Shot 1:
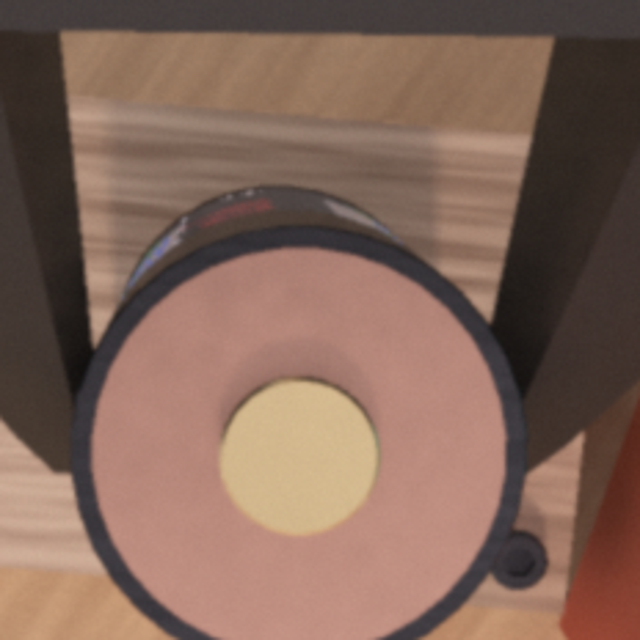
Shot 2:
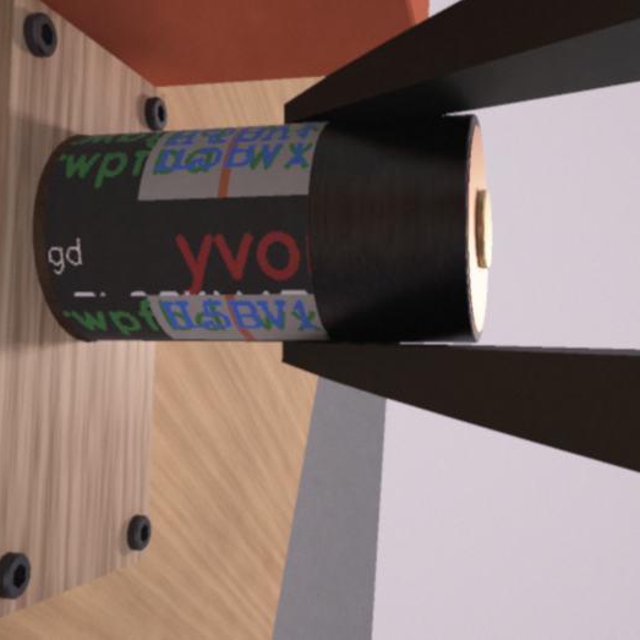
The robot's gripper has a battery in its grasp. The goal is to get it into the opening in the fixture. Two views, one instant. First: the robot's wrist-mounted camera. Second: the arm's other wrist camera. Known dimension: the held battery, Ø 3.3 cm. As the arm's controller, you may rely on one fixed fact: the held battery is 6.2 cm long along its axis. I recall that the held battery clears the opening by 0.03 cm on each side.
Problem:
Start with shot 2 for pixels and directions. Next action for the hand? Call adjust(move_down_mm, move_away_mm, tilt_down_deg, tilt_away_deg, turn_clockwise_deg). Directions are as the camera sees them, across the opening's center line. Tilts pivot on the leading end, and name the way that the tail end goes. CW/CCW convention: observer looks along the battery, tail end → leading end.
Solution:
adjust(0.0, 0.0, 0, 0, 0)
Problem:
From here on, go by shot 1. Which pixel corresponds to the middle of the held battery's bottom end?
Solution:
x=276, y=349
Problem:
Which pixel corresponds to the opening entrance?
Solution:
x=276, y=348
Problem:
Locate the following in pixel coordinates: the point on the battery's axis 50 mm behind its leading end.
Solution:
x=293, y=429
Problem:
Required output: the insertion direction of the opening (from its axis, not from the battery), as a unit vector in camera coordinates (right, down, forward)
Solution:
[0.00, -0.14, 0.99]
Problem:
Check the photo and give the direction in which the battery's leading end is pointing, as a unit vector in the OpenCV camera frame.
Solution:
[0.00, -0.14, 0.99]
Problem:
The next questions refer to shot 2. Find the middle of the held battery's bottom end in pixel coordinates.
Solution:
x=99, y=238
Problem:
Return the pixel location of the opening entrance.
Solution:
x=91, y=239
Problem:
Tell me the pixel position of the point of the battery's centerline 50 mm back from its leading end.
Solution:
x=404, y=231
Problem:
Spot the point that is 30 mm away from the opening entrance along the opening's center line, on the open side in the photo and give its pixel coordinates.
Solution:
x=267, y=235
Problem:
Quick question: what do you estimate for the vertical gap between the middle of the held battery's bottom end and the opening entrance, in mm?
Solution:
1.4 mm
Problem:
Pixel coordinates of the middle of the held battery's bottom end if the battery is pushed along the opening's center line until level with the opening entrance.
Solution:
x=91, y=239
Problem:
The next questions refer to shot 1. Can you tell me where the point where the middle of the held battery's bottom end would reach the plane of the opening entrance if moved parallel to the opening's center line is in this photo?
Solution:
x=276, y=348
